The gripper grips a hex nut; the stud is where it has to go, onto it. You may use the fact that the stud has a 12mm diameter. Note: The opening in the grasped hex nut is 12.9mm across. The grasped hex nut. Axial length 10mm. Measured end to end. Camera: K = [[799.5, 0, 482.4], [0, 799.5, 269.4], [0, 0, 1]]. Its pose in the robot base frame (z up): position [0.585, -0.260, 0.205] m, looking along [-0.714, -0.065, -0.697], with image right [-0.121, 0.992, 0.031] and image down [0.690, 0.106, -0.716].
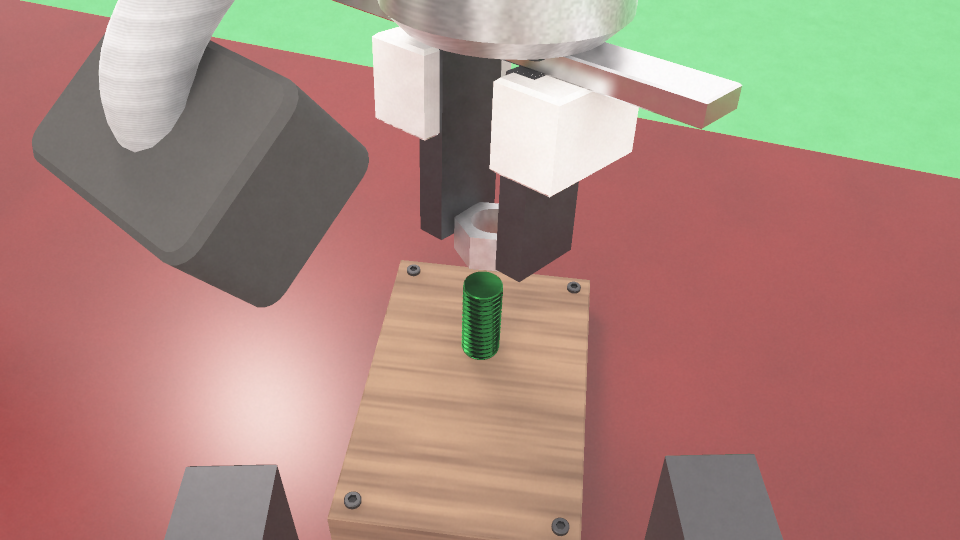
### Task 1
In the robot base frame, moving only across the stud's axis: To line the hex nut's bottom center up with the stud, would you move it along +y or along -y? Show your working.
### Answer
Move right ≈ -2.4 mm, along [-0.08, 1.00, 0.00]
Move farther from the camera ≈ -0.9 mm, along [-1.00, -0.08, 0.00]
y: -2.4 × 1.0 + -0.9 × -0.08 = -2.3 mm
Final answer: -y
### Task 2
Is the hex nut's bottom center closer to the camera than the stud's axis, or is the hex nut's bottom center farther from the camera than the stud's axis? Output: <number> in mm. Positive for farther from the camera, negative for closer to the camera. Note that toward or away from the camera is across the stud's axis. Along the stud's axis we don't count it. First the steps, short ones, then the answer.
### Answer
Bottom at (493, 252), stud at (483, 284)
Gap along the axis ≈ 12.0 mm
Pushed straight on, it lands at (491, 282)
Its miss has a component of 2.2 px farther from the camera
Scale that way ≈ 2.45 px/mm
Offset = 2.2 / 2.45 = 0.9 mm
Final answer: +0.9
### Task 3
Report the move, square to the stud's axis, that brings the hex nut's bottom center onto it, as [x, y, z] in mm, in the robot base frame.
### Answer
[1.1, -2.3, 0.0]
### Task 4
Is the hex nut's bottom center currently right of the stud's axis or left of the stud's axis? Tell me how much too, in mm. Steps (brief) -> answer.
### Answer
Bottom at (493, 252), stud at (483, 284)
Gap along the axis ≈ 12.0 mm
Pushed straight on, it lands at (491, 282)
Its miss has a component of 8.4 px right
Scale that way ≈ 3.46 px/mm
Offset = 8.4 / 3.46 = 2.4 mm
Final answer: 2.4 mm right
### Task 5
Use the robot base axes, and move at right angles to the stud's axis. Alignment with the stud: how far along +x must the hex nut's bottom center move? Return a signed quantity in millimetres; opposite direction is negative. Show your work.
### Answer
Move right ≈ -2.4 mm, along [-0.08, 1.00, 0.00]
Move farther from the camera ≈ -0.9 mm, along [-1.00, -0.08, 0.00]
x: -2.4 × -0.08 + -0.9 × -1.0 = 1.1 mm
Final answer: +1.1
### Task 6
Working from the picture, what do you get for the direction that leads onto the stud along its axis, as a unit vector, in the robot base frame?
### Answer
[0.00, 0.00, -1.00]
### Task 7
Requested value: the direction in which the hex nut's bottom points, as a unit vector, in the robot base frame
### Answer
[0.17, 0.02, -0.98]
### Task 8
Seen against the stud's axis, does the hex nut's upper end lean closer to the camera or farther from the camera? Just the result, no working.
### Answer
farther
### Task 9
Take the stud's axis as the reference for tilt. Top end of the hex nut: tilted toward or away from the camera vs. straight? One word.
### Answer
away
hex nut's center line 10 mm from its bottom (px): (494, 221)
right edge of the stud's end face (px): (503, 285)
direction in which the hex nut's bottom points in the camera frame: [-0.03, 0.83, 0.56]
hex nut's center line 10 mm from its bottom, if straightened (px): (494, 225)
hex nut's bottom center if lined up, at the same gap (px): (484, 254)
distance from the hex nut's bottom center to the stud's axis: 2.6 mm
